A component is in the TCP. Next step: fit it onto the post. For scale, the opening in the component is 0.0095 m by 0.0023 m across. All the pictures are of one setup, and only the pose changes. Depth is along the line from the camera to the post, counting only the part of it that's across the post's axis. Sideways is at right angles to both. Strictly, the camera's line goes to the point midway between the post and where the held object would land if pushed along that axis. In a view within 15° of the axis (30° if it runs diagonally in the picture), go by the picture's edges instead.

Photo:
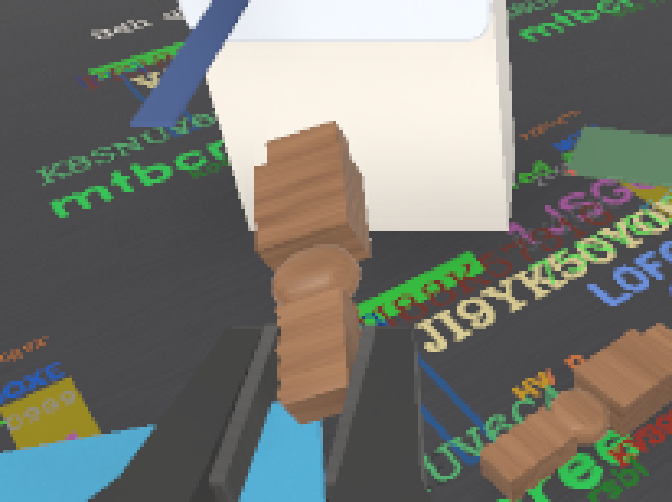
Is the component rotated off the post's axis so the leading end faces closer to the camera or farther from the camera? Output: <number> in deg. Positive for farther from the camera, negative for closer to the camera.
-3.5
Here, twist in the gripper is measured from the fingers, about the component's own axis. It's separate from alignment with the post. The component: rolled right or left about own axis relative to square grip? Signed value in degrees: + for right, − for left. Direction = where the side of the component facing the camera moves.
-12.6
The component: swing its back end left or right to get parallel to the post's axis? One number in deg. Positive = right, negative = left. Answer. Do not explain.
-17.2
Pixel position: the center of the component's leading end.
(308,141)
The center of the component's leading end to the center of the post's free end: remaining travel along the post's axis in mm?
5 mm

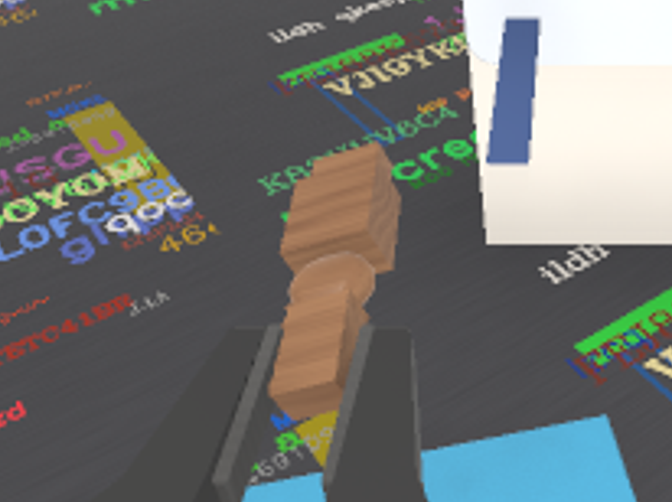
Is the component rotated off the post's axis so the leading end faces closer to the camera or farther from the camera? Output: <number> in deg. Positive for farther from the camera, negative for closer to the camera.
-1.8
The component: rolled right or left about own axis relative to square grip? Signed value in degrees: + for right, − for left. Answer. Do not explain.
-16.8
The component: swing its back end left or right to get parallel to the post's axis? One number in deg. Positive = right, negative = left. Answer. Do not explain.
-4.2
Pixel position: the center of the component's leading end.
(353,162)
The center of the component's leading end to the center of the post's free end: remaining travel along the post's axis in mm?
1 mm

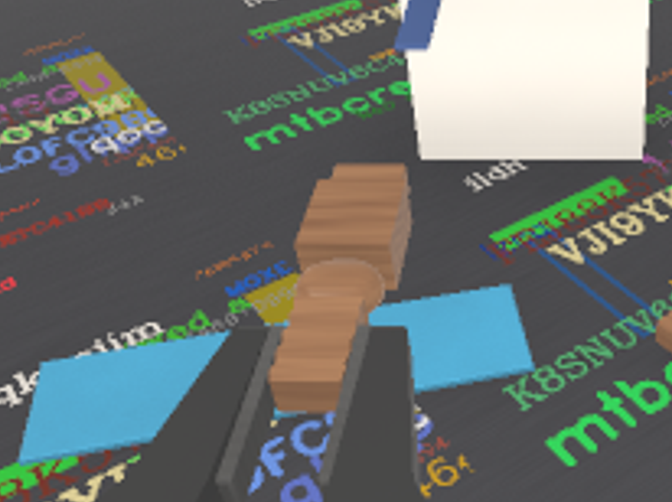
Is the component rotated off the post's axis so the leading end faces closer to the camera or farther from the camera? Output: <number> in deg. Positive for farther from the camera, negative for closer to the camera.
0.0
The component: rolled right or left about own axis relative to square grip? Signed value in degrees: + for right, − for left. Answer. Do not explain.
0.0
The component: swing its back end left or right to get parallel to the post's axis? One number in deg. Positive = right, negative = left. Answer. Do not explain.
0.0
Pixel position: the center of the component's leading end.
(373,177)
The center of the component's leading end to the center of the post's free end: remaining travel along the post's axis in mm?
56 mm

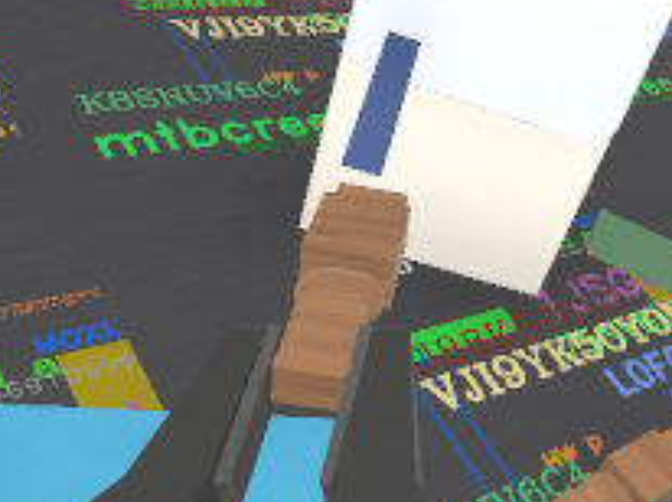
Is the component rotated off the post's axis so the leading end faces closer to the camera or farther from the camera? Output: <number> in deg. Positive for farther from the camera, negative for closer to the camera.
+7.5
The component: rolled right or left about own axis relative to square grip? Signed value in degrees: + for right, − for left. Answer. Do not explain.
+12.2
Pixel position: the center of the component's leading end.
(372,202)
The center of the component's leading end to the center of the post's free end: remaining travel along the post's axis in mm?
10 mm

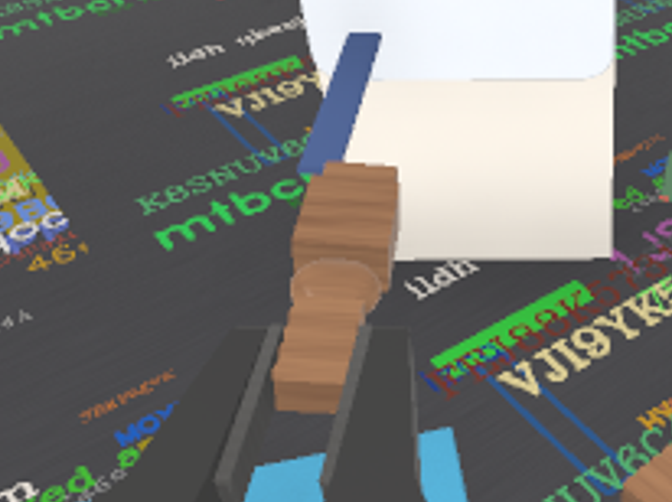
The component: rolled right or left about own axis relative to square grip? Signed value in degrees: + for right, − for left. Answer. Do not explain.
+7.6
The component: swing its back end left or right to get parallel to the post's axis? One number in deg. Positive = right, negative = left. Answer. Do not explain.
-1.5
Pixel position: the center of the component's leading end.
(362,176)
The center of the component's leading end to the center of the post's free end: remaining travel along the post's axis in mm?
1 mm

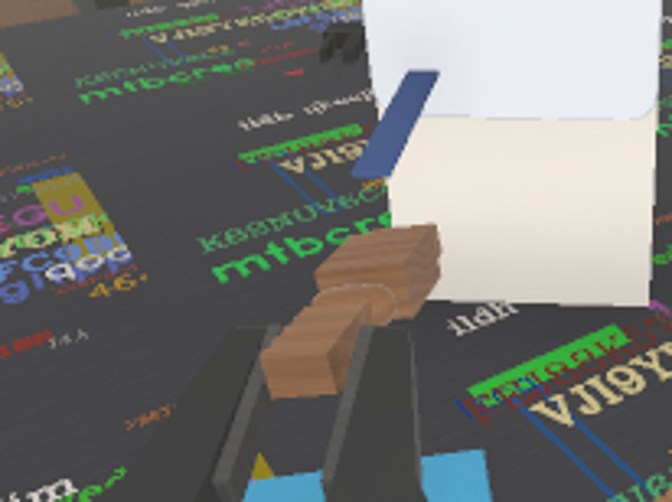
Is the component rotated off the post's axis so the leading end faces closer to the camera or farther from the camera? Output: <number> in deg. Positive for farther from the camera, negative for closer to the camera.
+7.8
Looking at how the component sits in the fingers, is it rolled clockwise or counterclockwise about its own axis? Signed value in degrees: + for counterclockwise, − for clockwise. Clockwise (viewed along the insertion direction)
+8.4
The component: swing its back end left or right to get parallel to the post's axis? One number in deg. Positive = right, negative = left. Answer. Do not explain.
+8.1
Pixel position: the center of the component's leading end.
(407,241)
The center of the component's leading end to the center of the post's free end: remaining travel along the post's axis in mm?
10 mm

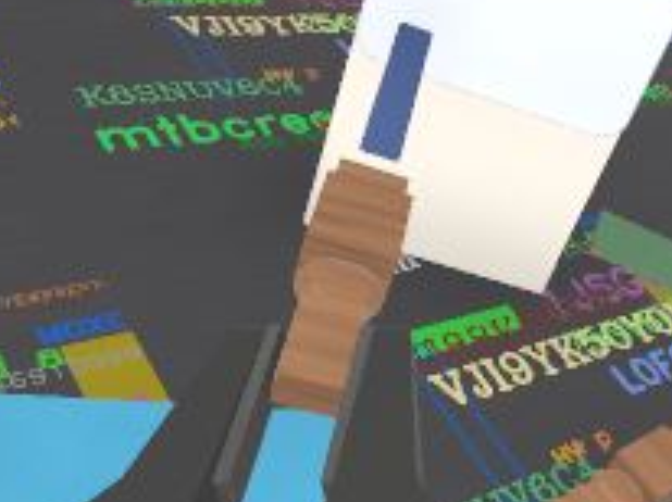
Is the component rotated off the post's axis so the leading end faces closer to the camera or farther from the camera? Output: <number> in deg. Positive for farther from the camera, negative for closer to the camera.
0.0
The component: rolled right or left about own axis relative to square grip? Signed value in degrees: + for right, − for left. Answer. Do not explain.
+22.1
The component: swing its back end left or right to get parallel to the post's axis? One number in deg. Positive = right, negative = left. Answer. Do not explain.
-0.1
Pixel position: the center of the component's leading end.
(371,180)
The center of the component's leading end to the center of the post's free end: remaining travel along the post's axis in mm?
10 mm
